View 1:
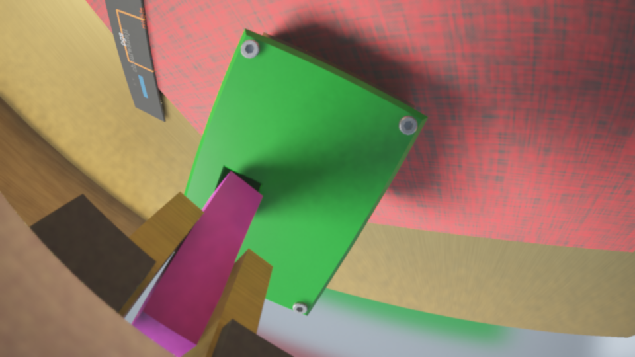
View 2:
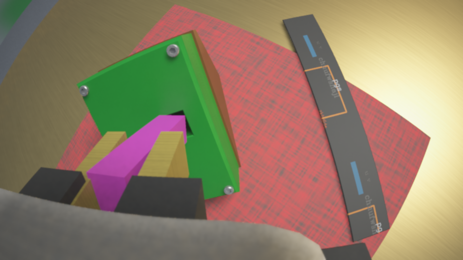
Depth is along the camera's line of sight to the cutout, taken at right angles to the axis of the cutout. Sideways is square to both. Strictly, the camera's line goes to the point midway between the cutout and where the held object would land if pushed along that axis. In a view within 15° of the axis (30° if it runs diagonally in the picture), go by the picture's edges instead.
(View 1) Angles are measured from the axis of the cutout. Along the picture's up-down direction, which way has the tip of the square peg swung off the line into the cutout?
Upward
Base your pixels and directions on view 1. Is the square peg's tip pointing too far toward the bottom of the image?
No
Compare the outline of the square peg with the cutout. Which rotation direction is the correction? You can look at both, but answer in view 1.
Counterclockwise
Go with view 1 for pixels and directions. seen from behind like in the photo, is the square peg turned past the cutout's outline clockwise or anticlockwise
clockwise
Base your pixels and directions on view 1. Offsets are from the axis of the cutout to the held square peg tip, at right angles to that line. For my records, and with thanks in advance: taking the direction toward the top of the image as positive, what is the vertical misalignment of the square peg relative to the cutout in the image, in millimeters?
-1 mm
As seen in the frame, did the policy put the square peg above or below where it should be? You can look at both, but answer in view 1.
Below
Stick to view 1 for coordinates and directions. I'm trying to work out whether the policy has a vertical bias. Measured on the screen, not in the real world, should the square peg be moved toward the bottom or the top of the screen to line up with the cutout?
Top
